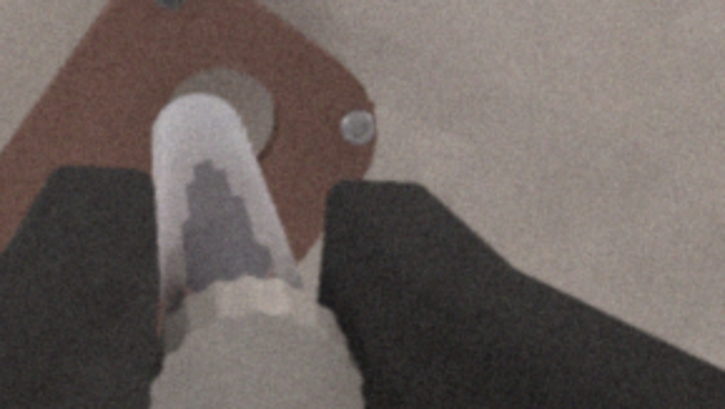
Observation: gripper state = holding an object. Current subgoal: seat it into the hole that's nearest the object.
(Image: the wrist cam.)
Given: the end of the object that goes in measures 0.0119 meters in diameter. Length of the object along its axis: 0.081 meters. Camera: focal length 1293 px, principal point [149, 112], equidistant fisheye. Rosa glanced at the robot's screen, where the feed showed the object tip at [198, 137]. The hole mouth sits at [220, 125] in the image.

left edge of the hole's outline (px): [162, 125]
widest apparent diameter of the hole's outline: 116 px
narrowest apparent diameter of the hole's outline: 112 px
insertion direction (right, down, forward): [-0.01, -0.21, 0.98]
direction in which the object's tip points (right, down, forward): [-0.01, -0.21, 0.98]
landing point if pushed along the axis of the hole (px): [195, 123]
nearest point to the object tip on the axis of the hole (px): [225, 139]
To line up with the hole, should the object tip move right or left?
right
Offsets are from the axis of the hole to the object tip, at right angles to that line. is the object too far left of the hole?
yes
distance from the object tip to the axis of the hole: 3.4 mm
